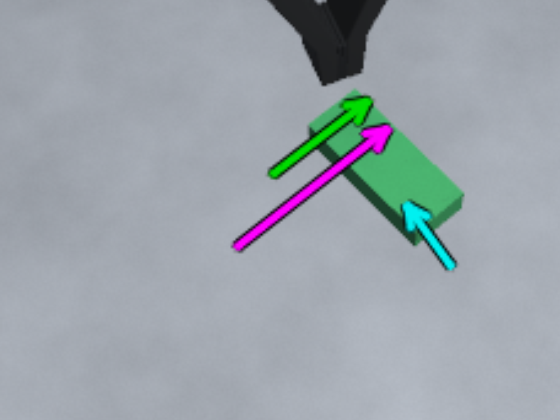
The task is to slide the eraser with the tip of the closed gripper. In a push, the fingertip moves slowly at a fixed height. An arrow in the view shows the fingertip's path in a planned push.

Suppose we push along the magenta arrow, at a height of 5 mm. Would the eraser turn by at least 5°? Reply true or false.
true
